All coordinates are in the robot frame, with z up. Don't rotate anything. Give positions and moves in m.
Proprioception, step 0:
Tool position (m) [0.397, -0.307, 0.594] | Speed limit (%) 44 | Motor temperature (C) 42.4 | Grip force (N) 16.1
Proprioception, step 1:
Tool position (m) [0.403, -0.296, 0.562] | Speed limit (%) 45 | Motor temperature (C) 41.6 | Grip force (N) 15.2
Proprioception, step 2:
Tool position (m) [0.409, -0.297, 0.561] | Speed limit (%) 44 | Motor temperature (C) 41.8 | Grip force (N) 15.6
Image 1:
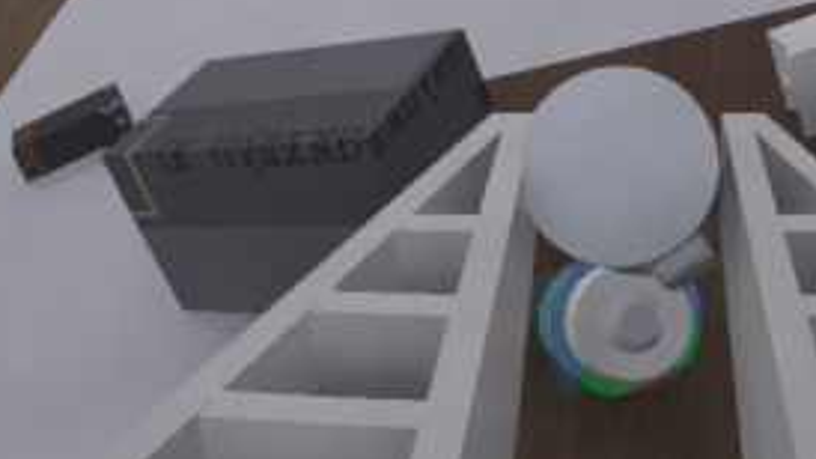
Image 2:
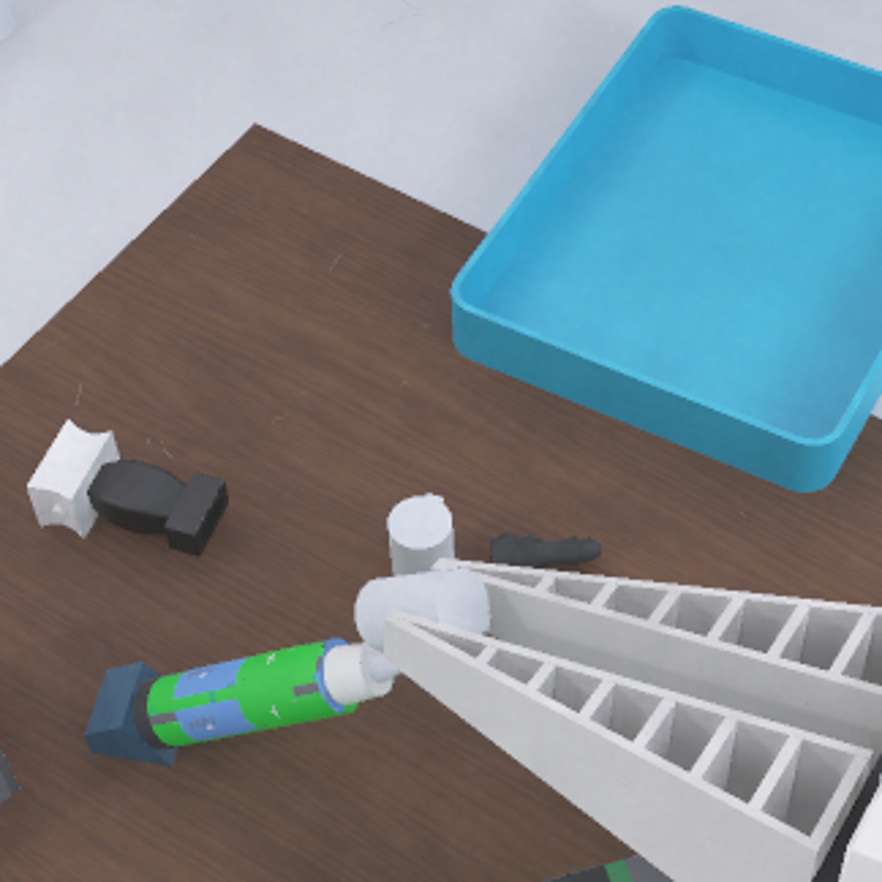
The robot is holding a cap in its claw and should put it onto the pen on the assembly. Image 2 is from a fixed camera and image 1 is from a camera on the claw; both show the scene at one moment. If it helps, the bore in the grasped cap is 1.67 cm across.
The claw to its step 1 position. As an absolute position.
[0.403, -0.296, 0.562]
